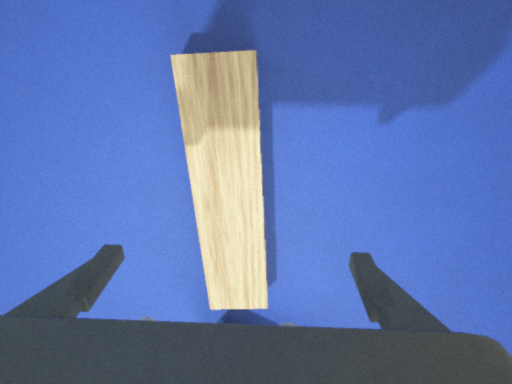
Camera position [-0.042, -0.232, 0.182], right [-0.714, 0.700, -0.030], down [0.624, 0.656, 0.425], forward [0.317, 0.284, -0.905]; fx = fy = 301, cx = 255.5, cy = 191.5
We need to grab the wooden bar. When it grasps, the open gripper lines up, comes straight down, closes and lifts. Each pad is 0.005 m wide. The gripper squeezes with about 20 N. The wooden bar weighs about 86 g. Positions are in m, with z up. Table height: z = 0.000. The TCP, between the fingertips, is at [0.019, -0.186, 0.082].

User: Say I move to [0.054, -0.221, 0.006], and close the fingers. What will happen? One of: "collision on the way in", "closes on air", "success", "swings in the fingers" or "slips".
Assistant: collision on the way in

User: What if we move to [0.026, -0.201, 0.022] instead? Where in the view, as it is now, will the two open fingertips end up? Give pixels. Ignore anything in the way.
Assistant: [139, 181] and [296, 185]

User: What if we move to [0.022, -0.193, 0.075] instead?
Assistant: [112, 237] and [327, 243]
